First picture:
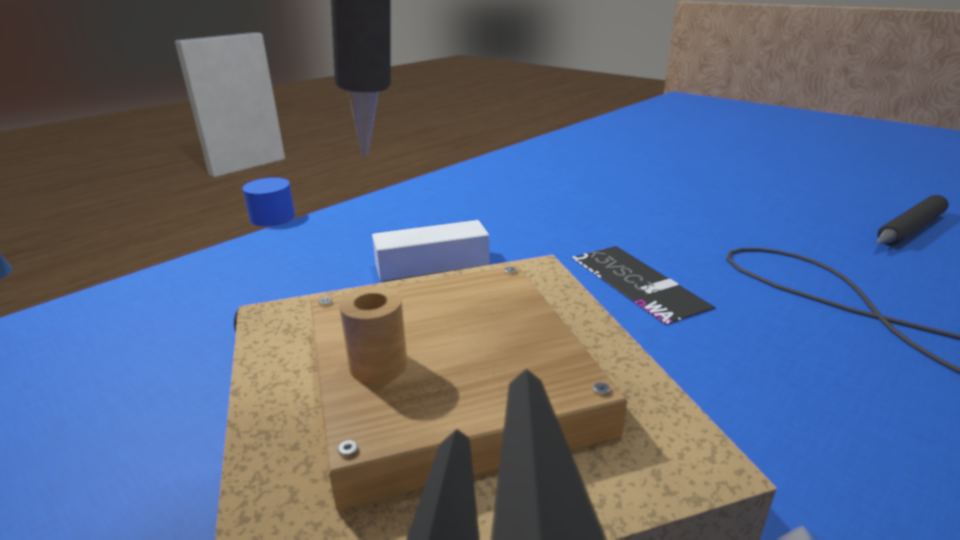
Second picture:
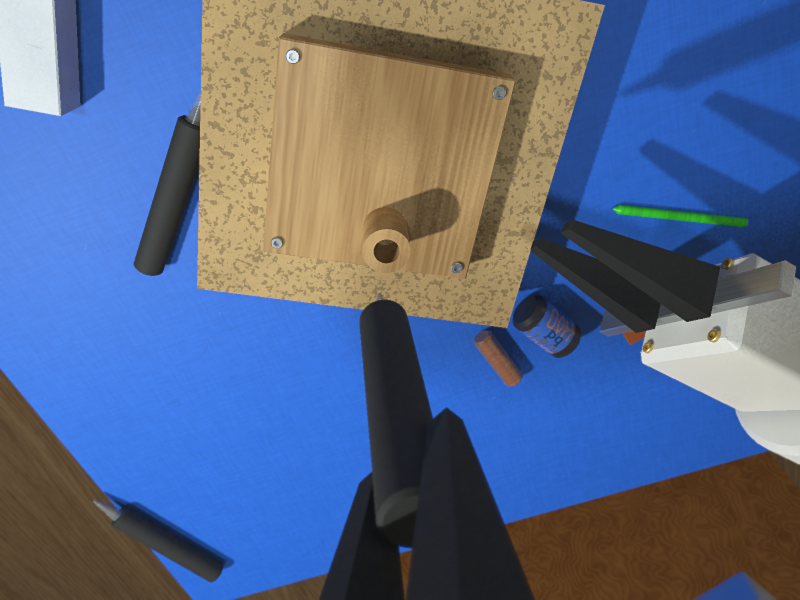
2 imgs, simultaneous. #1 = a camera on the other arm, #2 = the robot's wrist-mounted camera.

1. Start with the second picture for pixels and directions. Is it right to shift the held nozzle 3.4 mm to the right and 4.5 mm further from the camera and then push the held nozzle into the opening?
No. Tilt the held nozzle's tail end 3° to the left and 4° further from the camera, pivoting on its leading end. Then make that move, and guide it straight in.
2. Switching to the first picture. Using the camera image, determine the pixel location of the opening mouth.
[370, 301]
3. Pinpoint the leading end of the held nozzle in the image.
[364, 154]
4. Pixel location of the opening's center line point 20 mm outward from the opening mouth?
[362, 240]
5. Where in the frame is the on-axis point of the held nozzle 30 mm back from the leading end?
[361, 34]
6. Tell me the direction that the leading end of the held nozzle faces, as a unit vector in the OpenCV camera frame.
[-0.07, 0.87, 0.48]
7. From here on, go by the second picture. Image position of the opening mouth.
[386, 251]
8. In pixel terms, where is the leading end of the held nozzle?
[379, 295]
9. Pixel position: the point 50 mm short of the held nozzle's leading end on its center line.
[393, 379]
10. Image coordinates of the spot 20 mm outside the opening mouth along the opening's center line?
[388, 275]
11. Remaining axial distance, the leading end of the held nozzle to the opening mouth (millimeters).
42.8 mm
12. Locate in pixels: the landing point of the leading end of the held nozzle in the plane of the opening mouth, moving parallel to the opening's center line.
[376, 241]
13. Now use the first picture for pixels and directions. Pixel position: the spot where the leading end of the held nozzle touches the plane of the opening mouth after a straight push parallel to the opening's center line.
[380, 292]
